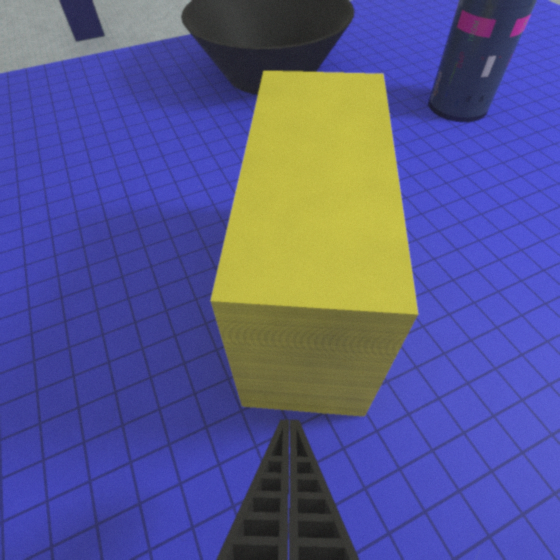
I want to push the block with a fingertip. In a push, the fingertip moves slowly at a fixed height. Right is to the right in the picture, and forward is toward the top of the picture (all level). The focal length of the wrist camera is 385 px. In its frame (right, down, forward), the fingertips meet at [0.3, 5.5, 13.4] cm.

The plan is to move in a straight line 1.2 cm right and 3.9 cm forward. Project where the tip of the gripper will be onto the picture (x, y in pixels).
[316, 339]

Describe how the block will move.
It slides along with almost no turn.

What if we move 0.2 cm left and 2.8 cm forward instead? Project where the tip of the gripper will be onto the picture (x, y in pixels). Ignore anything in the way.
[283, 363]

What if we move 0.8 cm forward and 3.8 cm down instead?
[289, 441]

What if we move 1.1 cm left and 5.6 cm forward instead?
[262, 302]
